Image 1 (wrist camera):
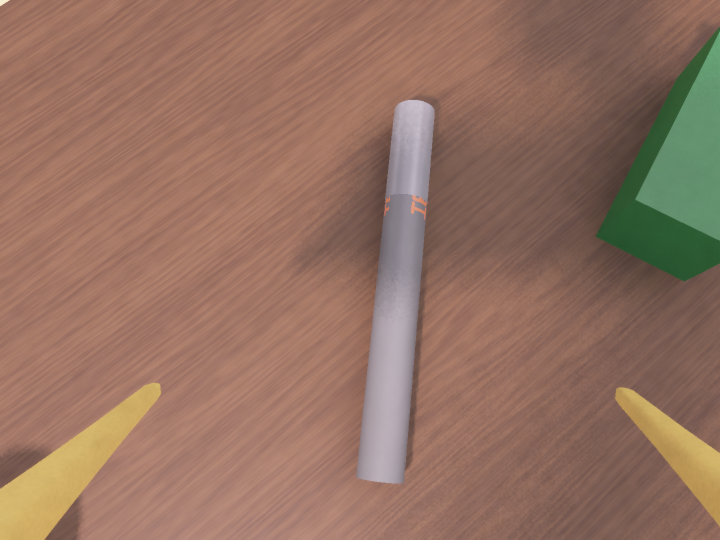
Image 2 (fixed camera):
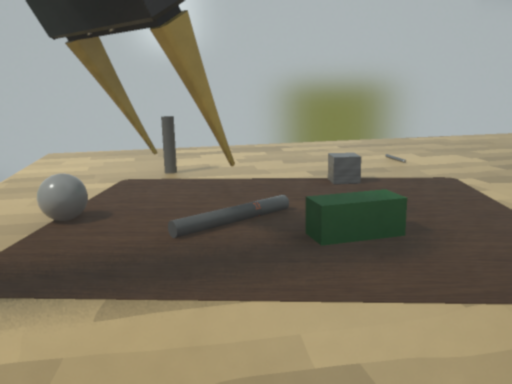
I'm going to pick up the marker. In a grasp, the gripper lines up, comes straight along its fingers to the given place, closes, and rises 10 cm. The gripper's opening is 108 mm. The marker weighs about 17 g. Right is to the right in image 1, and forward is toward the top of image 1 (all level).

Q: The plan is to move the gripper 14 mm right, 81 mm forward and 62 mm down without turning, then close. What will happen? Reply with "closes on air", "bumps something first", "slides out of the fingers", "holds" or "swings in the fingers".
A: holds
